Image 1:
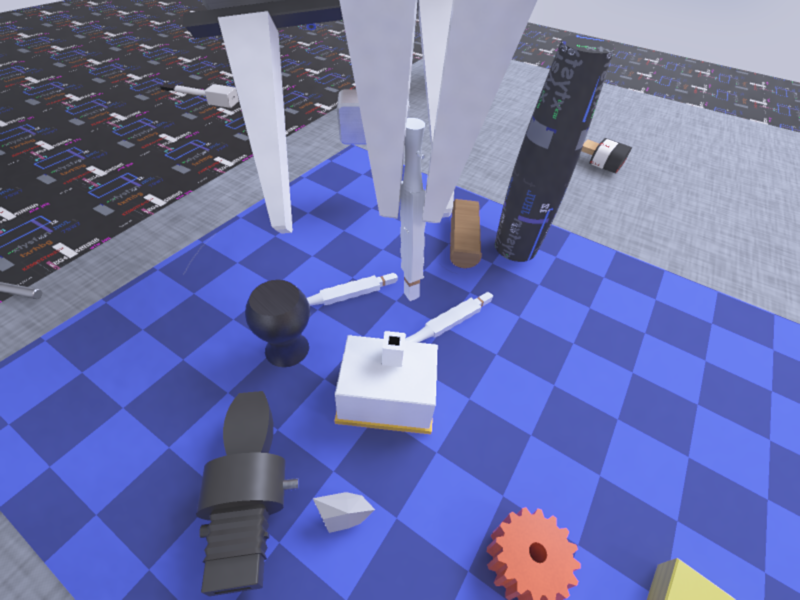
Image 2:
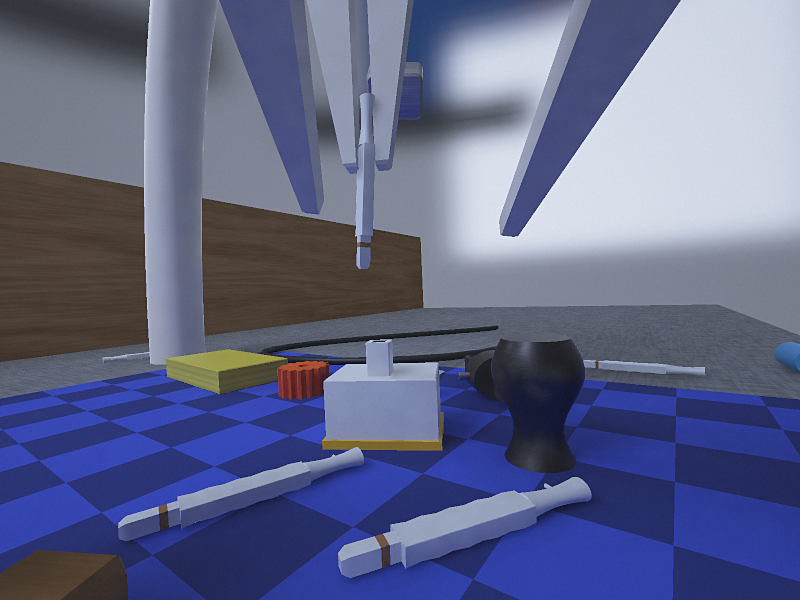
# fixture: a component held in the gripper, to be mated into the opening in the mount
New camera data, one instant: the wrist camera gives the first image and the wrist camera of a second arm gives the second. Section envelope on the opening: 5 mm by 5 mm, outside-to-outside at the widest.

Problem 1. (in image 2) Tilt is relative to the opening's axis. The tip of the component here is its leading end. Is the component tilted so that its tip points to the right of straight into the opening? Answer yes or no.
no
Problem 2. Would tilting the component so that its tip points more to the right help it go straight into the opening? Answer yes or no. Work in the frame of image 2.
yes
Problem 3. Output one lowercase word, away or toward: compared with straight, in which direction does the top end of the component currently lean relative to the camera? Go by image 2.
toward
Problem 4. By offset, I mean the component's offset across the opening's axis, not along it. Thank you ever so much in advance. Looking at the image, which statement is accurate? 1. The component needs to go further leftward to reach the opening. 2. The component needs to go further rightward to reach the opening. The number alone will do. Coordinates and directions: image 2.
2
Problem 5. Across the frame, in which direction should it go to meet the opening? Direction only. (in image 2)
right
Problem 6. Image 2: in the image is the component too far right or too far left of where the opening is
too far left
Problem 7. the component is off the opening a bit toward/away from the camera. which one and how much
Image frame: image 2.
away, 1.3 mm
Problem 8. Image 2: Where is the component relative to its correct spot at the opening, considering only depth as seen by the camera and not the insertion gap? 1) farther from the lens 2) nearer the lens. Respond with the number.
1
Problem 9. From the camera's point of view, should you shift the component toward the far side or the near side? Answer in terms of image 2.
The near side
